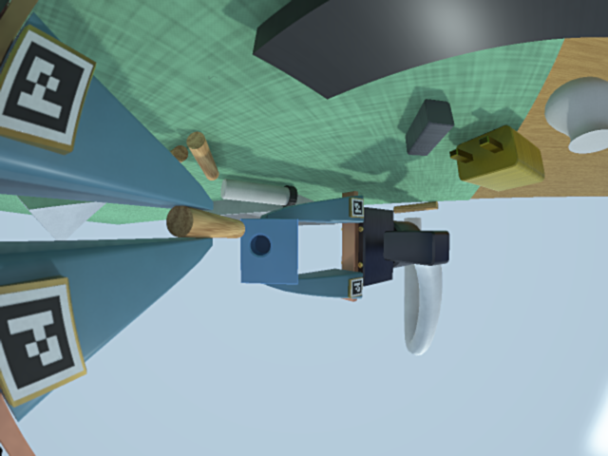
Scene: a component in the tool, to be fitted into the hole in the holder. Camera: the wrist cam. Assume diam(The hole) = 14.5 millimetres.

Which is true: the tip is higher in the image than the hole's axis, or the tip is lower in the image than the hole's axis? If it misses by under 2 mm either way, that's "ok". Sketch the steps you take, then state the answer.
Tip at (236, 229), hole at (260, 245)
Gap along the axis ≈ 25.1 mm
Pushed straight in, it lands at (244, 229)
Its miss has a component of 15.8 px toward the top of the picture
Scale that way ≈ 1.44 px/mm
Offset = 15.8 / 1.44 = 11.0 mm
=> Higher
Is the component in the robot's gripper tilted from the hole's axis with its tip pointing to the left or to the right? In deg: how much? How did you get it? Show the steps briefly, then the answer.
Tip at (236, 229)
50 mm back along its center line: (201, 224)
If it were straight, that would be at (207, 227)
The difference has a component of 6.2 px to the left
At about 2.24 px/mm, that's 6.2 / 2.24 = 2.8 mm
Its tail end leans asin(2.8 / 50) = 3° that way, so its tip points to the right
=> Right, 3°
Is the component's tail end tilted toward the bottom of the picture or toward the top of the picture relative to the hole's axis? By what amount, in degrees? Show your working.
Tip at (236, 229)
50 mm back along its center line: (201, 224)
If it were straight, that would be at (207, 227)
The difference has a component of 2.9 px toward the top of the picture
At about 2.46 px/mm, that's 2.9 / 2.46 = 1.2 mm
Its tail end leans asin(1.2 / 50) = 1° that way, so its tip points toward the bottom of the picture
=> Up, 1°
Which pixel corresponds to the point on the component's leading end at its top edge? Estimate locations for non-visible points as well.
(236, 219)
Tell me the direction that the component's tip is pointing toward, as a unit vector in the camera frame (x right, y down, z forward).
[0.04, 0.05, 1.00]
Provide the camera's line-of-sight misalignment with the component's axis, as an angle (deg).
17°
